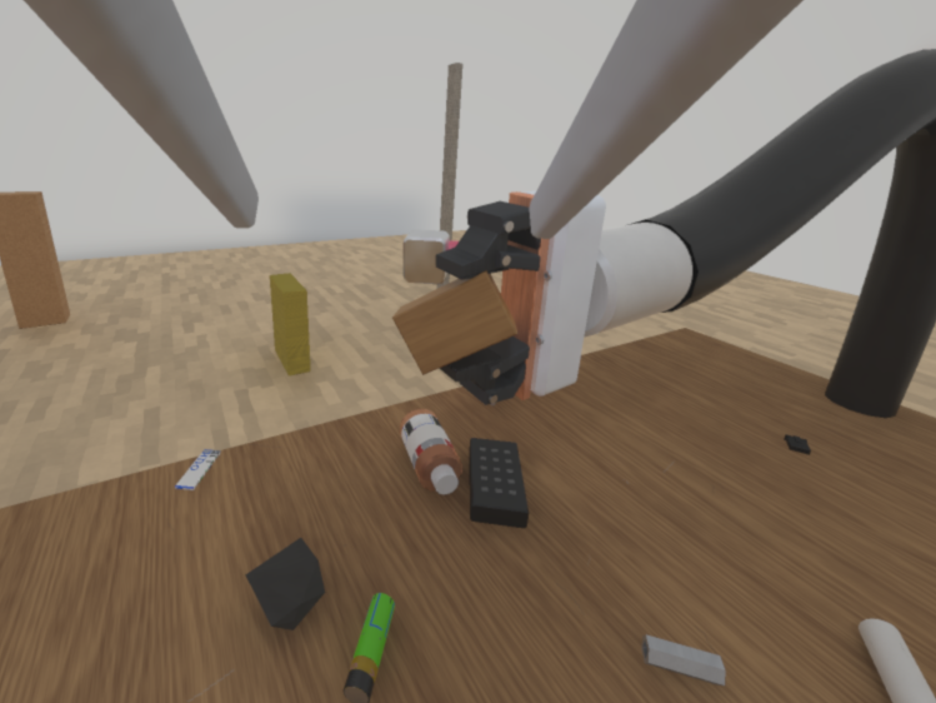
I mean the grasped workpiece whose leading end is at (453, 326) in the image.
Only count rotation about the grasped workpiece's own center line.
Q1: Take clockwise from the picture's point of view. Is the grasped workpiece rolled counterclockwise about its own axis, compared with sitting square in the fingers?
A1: Yes
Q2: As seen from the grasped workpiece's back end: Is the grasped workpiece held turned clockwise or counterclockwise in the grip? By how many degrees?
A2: 30° clockwise
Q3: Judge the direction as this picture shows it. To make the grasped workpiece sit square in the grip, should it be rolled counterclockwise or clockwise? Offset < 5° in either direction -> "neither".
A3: Clockwise
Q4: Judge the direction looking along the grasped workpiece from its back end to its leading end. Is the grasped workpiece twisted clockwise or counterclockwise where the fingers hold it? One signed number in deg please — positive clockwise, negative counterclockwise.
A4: 30
